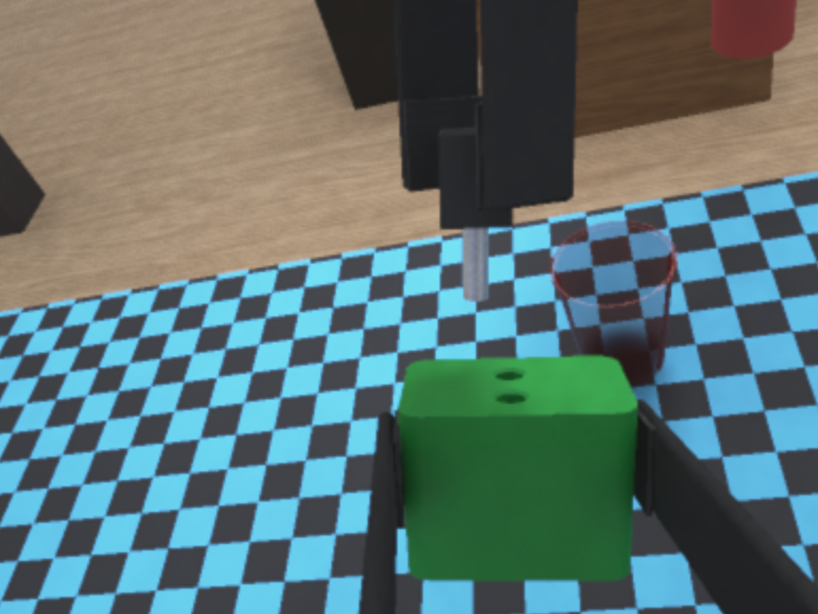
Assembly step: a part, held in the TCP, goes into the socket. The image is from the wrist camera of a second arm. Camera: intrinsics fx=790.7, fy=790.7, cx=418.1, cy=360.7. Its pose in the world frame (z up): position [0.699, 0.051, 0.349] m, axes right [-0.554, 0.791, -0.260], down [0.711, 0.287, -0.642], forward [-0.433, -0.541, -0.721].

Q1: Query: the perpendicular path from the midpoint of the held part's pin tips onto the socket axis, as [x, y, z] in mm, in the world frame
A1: [-1.5, 7.0, 0.1]

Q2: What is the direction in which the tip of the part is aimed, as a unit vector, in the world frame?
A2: [0.52, 0.12, -0.85]

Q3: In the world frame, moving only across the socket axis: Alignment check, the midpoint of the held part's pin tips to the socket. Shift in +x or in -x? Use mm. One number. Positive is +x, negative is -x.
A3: -2

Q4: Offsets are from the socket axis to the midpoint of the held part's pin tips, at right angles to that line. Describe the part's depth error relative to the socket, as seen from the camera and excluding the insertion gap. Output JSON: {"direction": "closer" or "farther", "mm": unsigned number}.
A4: {"direction": "farther", "mm": 3}

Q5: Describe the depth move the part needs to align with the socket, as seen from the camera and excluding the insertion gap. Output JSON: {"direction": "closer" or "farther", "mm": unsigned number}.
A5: {"direction": "closer", "mm": 3}

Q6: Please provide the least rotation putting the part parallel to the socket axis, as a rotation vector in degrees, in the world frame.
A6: [0, 2, 0]

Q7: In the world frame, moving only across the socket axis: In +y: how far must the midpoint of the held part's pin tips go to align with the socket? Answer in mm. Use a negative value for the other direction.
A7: 7

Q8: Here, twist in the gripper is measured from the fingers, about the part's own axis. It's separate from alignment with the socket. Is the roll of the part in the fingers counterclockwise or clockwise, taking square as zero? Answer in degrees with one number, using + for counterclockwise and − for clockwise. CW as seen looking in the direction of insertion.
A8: -29

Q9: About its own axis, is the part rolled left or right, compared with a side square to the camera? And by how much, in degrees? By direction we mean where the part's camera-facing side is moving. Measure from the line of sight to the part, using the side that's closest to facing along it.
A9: right, 2°

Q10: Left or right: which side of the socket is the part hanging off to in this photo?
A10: left

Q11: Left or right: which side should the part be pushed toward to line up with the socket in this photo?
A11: right

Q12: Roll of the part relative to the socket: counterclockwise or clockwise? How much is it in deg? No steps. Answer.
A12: counterclockwise, 2°
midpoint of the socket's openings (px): (509,384)
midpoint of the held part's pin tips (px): (474,290)
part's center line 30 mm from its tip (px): (474,134)
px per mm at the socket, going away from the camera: 1.9
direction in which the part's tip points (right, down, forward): [0.03, 0.95, 0.32]
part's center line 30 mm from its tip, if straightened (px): (470,134)
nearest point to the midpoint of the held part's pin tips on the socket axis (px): (508,293)
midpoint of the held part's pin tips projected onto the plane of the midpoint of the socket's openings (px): (477,379)
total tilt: 2°
